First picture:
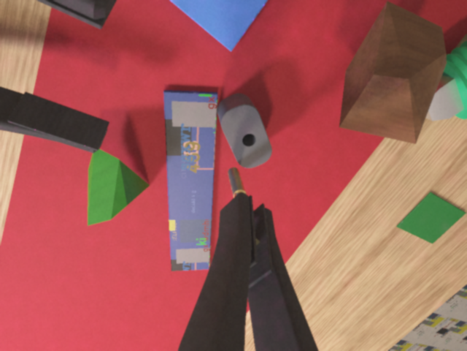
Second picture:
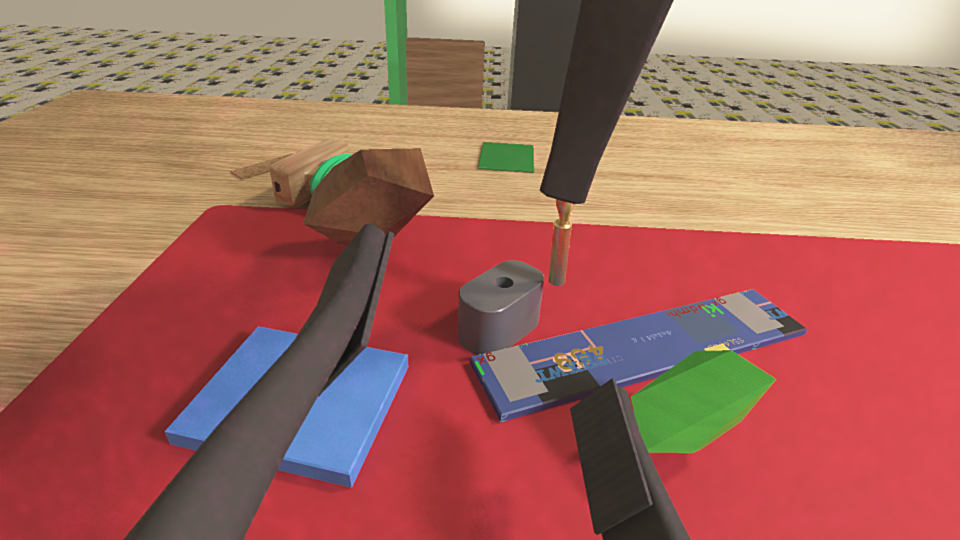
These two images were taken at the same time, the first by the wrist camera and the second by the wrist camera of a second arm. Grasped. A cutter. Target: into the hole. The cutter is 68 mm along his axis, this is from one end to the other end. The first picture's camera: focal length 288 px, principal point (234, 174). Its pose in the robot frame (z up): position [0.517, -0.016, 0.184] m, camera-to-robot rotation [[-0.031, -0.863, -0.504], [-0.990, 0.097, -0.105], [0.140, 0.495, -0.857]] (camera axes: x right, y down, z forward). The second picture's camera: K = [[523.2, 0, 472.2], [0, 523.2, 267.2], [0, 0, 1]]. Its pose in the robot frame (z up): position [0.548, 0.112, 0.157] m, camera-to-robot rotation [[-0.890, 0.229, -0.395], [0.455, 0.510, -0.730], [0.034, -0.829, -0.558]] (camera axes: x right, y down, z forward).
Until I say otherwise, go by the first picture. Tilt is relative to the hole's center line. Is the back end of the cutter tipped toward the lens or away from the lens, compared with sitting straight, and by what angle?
Toward the lens, 3°
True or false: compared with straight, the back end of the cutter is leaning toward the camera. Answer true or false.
true
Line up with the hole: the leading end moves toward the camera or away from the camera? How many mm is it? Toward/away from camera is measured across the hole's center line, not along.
Toward, 16.6 mm
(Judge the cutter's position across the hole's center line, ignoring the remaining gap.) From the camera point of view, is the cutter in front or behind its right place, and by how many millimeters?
Behind, 16.6 mm
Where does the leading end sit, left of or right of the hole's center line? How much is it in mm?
Left, 15.9 mm
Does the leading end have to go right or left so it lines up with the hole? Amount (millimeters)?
Right, 15.9 mm
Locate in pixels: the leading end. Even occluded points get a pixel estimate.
(233, 171)
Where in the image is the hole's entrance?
(249, 140)
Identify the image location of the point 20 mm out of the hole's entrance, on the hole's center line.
(255, 154)
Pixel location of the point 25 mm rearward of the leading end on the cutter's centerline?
(238, 191)
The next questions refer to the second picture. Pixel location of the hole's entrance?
(503, 282)
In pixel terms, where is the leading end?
(556, 282)
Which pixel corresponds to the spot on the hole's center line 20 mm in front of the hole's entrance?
(507, 243)
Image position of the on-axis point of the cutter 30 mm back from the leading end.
(562, 223)
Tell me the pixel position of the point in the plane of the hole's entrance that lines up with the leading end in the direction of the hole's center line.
(556, 283)
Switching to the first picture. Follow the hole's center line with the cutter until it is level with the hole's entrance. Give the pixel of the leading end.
(233, 171)
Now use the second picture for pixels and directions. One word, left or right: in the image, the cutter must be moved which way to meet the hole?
left
